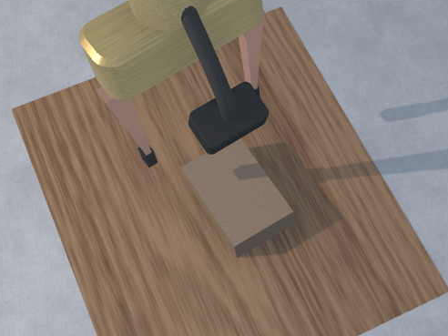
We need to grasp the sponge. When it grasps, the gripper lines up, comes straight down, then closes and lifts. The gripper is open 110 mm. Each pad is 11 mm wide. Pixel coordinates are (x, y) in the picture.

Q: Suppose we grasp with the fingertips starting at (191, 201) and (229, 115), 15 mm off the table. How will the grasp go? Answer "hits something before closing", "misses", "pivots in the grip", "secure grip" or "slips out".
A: slips out
